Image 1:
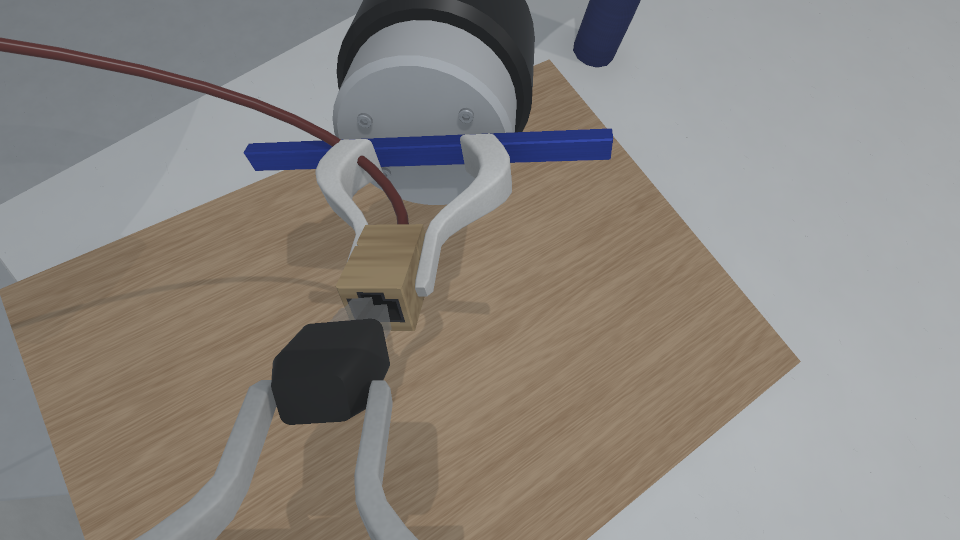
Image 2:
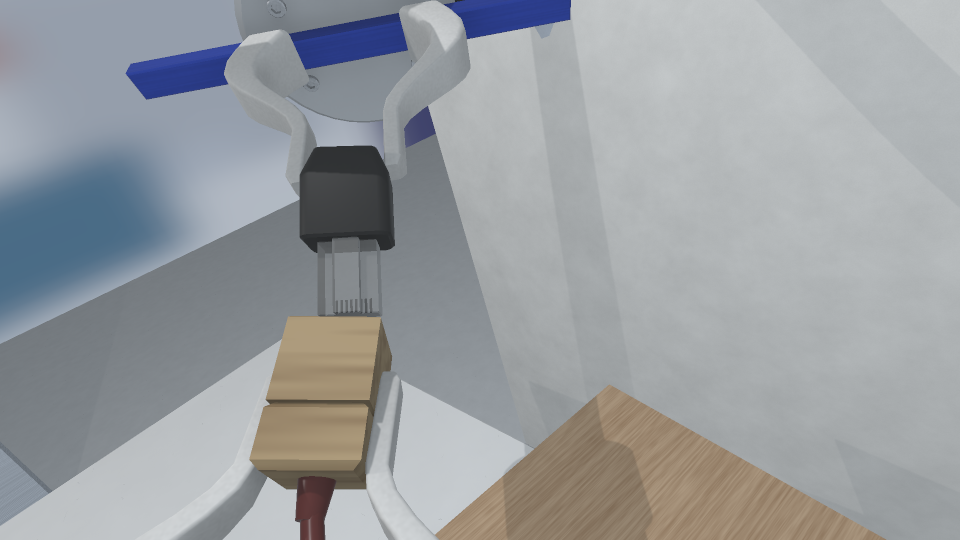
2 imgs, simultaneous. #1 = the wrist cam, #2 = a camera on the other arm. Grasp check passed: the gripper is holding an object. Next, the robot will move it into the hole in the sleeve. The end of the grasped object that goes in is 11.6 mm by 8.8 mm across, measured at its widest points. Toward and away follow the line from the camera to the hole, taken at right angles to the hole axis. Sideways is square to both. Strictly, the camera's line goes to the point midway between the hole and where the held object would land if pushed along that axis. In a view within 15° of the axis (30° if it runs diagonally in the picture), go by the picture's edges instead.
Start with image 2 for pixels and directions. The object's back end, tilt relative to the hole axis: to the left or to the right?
Left
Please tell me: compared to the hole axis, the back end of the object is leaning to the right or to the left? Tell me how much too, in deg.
Left, 11°
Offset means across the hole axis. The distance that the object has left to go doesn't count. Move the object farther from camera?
Yes
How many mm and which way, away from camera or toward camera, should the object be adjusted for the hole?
2 mm away from the camera.
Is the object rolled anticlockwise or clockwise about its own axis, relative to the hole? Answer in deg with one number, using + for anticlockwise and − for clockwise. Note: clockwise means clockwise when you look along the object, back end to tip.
3
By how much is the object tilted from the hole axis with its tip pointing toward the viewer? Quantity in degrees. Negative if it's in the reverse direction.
-21
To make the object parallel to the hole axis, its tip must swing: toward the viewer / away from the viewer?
Toward
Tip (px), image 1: (366, 318)
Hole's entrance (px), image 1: (376, 310)
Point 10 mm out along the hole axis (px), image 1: (364, 341)
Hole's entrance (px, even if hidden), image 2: (344, 336)
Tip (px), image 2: (351, 316)
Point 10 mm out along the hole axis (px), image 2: (352, 293)
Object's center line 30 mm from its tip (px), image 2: (348, 177)
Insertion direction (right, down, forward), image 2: [0.00, 0.81, -0.59]
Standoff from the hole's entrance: 4 mm
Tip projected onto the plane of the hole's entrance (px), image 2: (348, 333)
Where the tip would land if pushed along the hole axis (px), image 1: (370, 306)
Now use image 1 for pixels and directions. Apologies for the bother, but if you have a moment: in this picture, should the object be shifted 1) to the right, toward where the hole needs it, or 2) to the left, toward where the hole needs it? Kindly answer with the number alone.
1
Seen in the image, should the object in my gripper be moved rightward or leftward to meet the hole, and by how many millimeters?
Rightward, 2 mm
